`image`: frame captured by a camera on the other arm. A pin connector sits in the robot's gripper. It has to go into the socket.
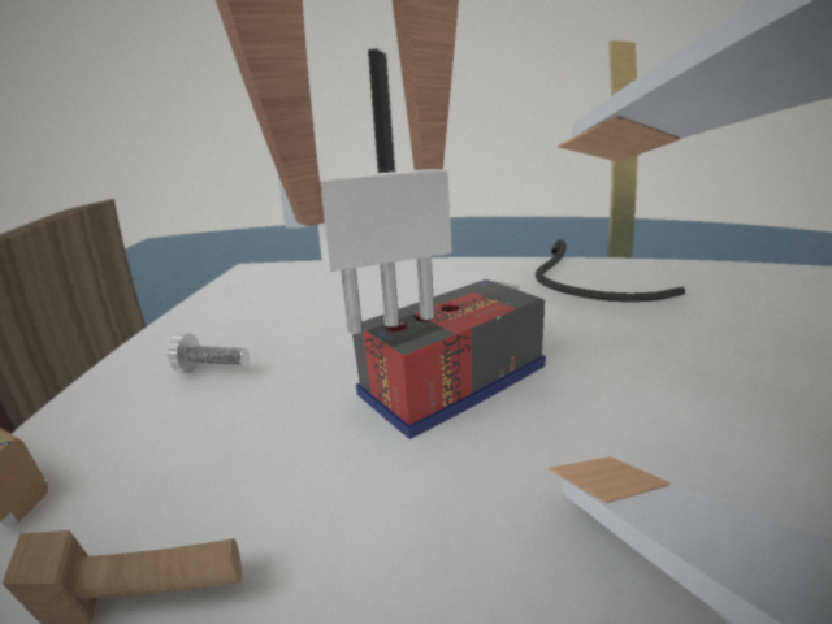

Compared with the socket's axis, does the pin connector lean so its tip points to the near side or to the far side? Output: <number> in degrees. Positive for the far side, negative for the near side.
-3.7
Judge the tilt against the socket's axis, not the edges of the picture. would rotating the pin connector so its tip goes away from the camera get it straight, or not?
yes
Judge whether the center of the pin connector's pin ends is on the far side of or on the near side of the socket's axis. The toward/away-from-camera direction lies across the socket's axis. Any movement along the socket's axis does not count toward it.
near side
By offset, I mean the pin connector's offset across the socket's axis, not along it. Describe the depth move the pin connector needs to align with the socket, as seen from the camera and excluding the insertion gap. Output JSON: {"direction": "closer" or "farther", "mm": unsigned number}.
{"direction": "farther", "mm": 19}
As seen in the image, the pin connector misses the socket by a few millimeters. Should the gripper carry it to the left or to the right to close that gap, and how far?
To the right, 11 mm
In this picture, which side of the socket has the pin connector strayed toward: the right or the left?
It has strayed toward the left.
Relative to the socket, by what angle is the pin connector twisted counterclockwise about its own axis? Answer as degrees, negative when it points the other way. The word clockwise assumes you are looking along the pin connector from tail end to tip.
-14.6
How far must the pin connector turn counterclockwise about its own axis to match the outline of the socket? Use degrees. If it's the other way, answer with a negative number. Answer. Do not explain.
+14.6
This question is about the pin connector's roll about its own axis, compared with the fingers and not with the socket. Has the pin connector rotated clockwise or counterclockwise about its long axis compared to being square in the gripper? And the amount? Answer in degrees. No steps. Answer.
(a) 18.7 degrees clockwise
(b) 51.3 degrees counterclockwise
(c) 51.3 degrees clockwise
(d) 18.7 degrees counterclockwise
a
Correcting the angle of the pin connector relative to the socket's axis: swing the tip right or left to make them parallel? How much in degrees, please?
0.6 degrees right
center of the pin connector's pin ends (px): (392, 323)
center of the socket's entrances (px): (424, 316)
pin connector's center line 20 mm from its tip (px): (387, 261)
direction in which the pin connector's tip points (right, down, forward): [0.06, 0.94, 0.34]
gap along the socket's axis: 7 mm
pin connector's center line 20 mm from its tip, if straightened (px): (386, 263)
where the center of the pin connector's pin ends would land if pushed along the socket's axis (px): (394, 343)
